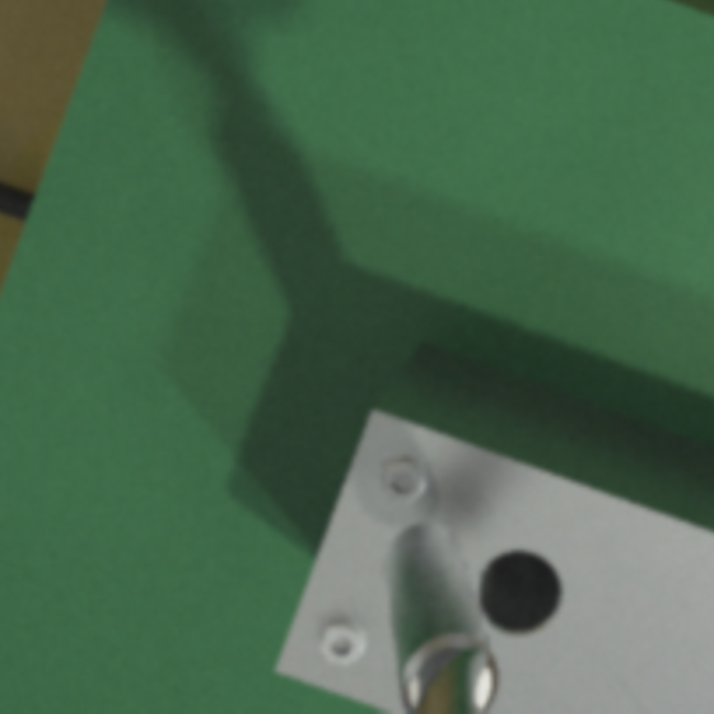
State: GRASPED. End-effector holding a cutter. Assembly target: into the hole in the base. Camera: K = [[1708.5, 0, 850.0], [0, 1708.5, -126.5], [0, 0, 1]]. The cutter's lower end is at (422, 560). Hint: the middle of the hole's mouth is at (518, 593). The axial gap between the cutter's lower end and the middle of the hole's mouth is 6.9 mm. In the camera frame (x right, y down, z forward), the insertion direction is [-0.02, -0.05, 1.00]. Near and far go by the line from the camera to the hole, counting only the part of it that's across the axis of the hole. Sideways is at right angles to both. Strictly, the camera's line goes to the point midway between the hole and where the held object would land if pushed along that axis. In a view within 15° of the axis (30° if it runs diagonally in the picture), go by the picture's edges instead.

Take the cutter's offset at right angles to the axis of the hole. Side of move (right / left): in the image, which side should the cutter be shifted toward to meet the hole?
Right
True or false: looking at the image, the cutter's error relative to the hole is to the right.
False
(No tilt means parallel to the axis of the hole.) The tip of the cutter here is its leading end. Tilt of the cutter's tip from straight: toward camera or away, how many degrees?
Away, 15°
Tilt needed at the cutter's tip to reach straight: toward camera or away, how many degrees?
Toward, 15°
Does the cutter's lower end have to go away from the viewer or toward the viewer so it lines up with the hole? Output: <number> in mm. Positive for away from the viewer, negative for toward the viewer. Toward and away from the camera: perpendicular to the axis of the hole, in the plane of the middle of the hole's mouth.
3
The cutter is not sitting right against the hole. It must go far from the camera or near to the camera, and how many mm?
Far from the camera, by 3 mm.
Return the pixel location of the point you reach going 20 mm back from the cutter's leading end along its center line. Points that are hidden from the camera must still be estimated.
(437, 625)
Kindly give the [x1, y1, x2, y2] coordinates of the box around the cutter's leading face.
[391, 528, 454, 592]
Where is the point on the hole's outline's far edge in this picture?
(502, 630)
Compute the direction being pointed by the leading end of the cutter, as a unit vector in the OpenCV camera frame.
[-0.30, 0.10, 0.95]
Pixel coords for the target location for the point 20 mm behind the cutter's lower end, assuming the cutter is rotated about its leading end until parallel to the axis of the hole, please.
(369, 664)
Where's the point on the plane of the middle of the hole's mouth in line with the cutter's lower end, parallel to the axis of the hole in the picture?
(438, 530)
